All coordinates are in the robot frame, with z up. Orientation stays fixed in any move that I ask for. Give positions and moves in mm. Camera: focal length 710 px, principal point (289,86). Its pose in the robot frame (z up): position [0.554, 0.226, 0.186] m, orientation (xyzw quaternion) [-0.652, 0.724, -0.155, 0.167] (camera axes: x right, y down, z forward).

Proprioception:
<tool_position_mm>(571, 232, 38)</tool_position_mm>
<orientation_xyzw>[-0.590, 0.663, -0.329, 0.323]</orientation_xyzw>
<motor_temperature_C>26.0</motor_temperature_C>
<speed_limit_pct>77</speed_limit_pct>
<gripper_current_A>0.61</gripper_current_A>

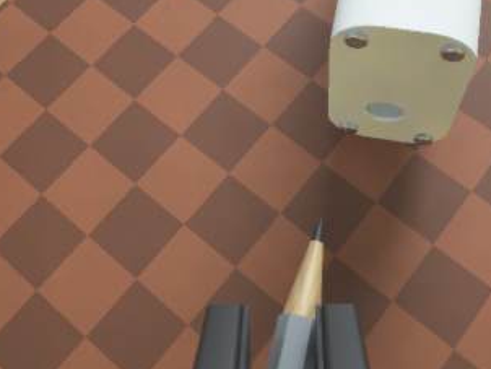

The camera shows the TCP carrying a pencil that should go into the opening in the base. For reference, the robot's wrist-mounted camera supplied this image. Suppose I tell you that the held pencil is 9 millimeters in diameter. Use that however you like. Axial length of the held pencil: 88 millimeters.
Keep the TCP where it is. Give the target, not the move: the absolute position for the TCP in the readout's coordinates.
(571, 232, 38)
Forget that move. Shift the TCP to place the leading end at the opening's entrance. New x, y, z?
(599, 213, 25)
